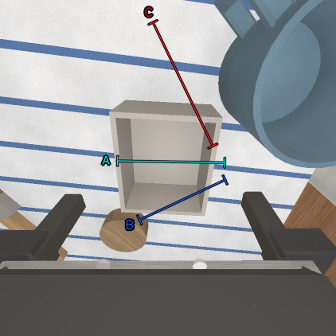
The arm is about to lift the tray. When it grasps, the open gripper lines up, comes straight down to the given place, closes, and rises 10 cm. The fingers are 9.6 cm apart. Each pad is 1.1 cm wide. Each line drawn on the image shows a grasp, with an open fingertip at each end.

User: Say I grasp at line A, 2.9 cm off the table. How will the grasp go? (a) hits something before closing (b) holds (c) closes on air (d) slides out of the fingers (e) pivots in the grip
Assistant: b
